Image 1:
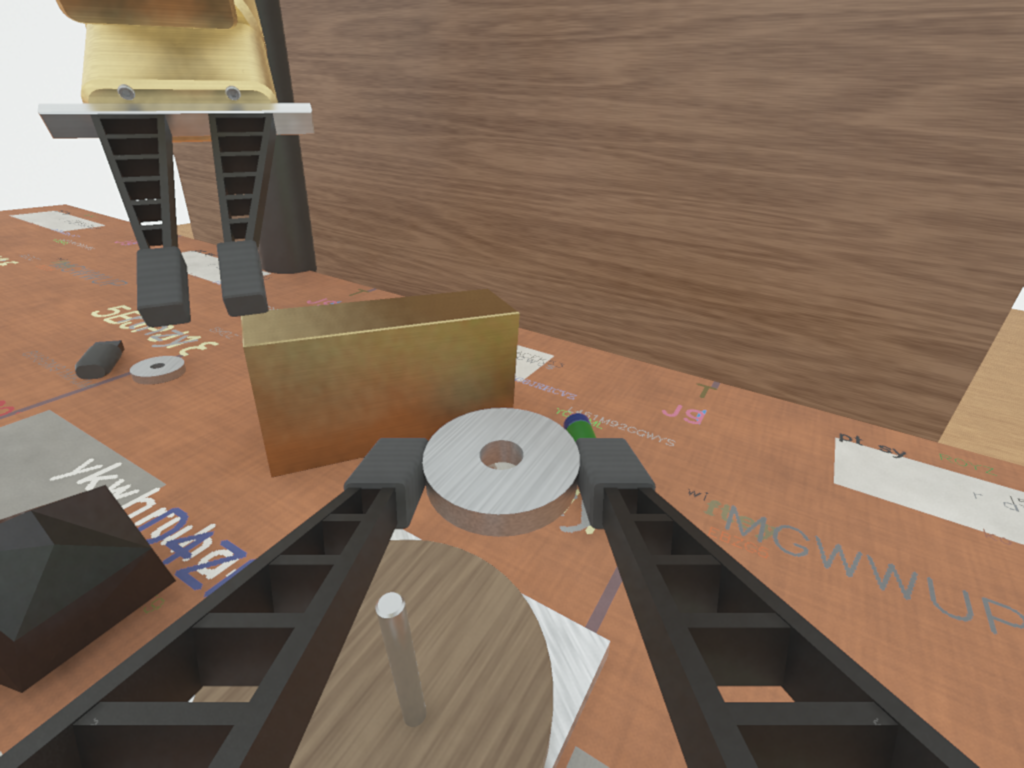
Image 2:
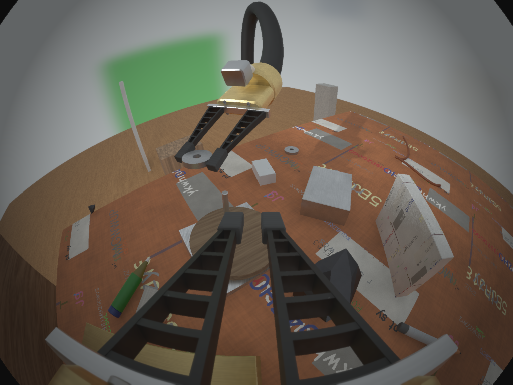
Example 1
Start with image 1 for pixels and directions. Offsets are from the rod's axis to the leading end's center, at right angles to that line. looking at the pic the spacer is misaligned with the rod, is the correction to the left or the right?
to the left
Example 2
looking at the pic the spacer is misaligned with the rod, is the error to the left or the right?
to the right
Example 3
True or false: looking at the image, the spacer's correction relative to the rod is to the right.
False
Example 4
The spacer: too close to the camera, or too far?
Too far
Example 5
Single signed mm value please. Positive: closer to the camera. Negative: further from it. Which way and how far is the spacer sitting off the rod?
-0.9
